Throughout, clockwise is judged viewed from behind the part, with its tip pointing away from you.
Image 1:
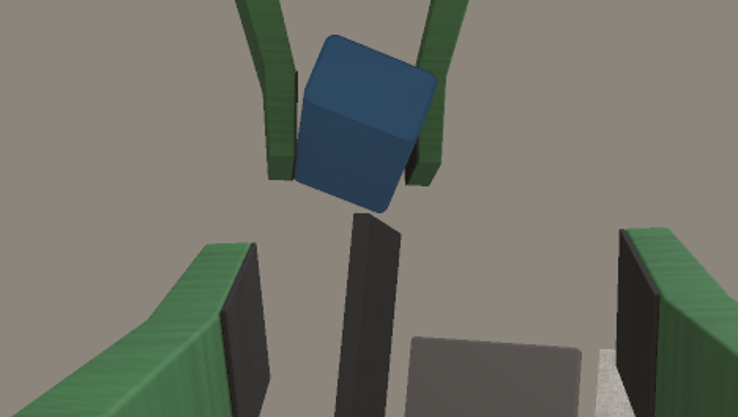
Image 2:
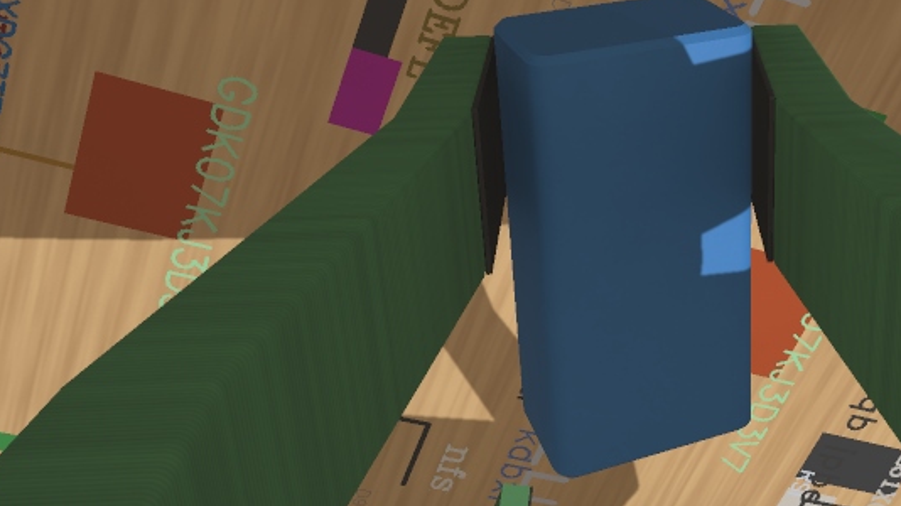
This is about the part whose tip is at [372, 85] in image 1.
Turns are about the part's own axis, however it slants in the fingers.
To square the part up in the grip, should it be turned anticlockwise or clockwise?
Clockwise
